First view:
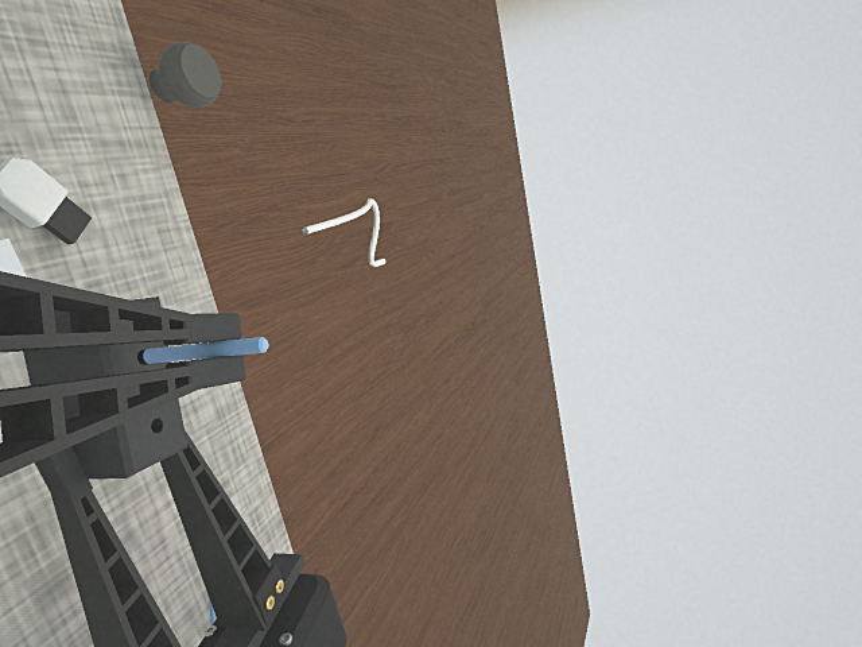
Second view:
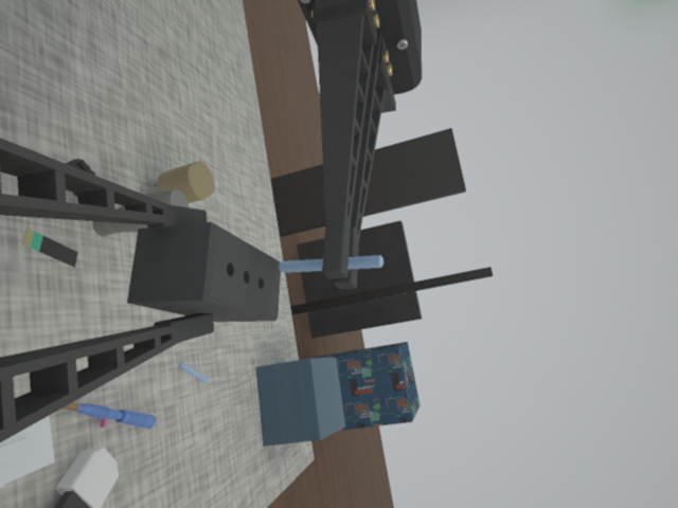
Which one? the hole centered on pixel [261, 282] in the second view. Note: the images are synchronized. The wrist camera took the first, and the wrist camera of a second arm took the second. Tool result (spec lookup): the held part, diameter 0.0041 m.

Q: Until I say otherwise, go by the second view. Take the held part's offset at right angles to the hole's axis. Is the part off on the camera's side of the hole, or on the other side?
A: the other side
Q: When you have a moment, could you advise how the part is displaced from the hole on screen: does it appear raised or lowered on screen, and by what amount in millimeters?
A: Raised, 5.3 mm
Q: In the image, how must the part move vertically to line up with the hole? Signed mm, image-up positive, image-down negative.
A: -5.3 mm
